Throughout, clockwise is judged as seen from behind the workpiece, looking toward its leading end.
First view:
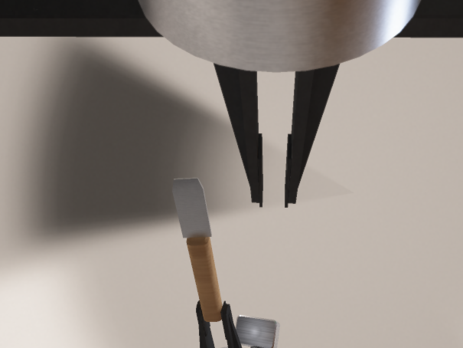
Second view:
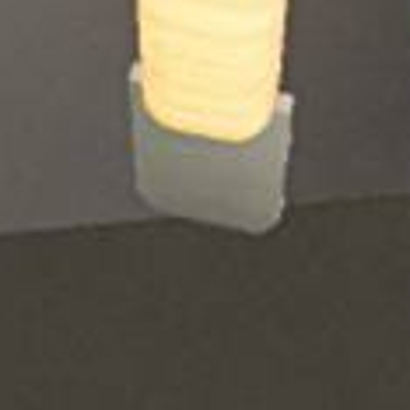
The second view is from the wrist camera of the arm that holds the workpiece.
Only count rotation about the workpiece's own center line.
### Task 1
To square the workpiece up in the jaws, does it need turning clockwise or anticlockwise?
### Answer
Anticlockwise
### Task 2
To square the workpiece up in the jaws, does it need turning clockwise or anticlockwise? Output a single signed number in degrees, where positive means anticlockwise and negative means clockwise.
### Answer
10.9
